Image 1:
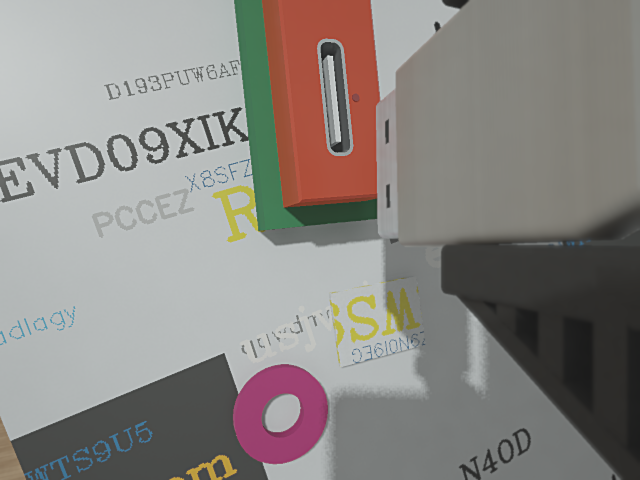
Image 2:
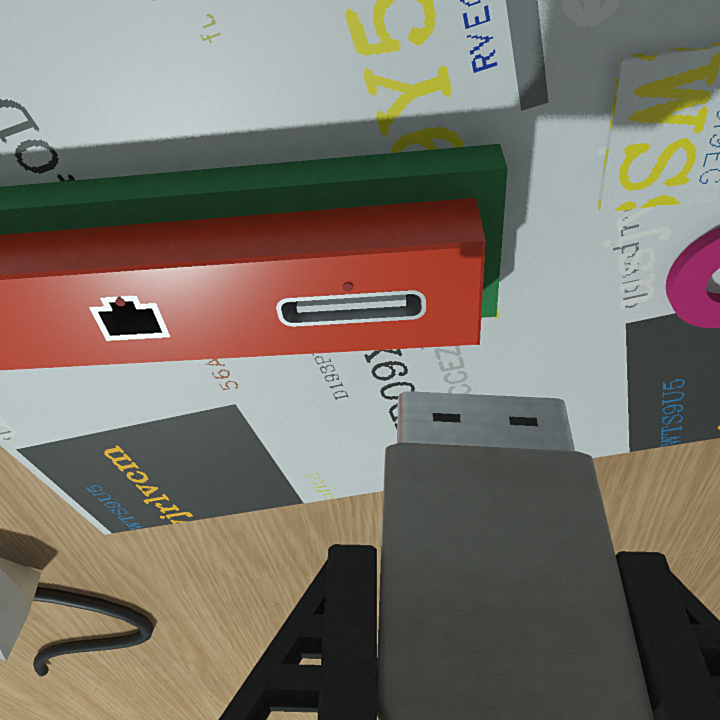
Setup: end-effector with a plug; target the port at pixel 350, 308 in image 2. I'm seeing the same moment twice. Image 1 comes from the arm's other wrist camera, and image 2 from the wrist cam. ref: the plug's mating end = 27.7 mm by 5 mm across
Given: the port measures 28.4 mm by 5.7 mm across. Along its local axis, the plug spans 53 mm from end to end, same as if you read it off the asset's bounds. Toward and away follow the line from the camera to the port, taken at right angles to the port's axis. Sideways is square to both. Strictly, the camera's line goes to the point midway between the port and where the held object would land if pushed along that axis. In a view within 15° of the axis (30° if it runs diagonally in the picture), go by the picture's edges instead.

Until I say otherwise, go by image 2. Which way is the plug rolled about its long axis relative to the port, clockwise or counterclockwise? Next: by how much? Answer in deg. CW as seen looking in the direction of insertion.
6° clockwise
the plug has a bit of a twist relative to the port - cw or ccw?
cw
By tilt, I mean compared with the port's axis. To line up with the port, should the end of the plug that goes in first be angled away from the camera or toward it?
away
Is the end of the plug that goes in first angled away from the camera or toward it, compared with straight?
toward
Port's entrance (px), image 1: [335, 97]
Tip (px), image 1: [387, 170]
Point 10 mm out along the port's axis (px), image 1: [350, 84]
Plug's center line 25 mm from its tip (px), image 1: [460, 136]
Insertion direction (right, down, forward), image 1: [-0.33, 0.01, 0.94]
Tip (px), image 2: [480, 403]
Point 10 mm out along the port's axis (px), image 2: [348, 342]
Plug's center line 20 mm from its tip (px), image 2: [490, 509]
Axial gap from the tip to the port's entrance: 25.8 mm
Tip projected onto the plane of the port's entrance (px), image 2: [465, 306]
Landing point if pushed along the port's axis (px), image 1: [339, 186]
